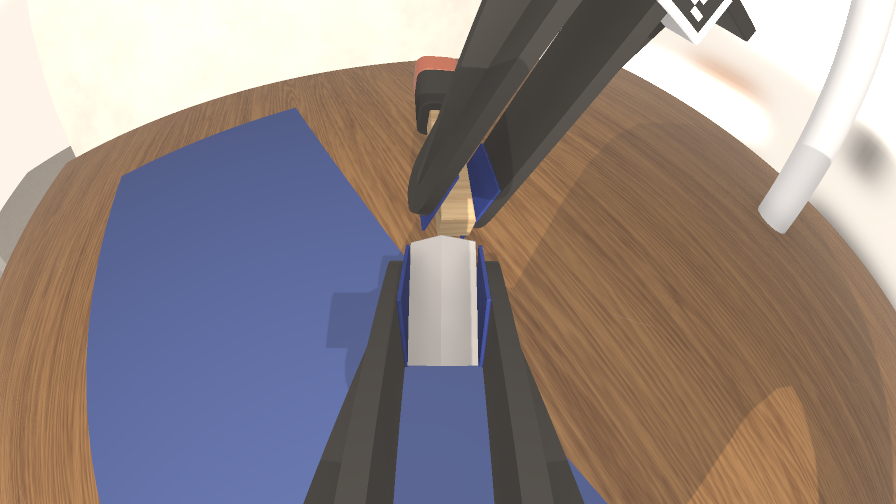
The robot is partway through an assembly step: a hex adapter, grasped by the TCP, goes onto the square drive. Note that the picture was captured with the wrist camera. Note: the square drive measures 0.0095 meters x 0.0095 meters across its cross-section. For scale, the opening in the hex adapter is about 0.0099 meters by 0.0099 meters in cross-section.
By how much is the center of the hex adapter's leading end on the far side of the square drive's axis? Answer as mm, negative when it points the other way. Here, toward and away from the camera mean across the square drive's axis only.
1
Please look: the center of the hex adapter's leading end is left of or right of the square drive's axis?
Left
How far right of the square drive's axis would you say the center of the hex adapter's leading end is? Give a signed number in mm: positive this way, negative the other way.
-4
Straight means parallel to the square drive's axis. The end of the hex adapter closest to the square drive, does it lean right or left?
It leans right.
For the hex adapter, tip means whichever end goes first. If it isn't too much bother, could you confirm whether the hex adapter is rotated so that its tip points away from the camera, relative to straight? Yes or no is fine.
No
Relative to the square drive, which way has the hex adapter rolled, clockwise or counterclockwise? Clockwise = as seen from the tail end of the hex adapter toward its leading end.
Clockwise
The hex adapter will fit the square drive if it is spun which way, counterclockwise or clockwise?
counterclockwise
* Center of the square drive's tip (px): (456, 228)
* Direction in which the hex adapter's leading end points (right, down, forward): [0.00, -0.94, 0.33]
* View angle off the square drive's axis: 62.6°
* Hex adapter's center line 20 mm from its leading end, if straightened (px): (451, 319)
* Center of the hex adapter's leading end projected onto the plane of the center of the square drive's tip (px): (442, 230)
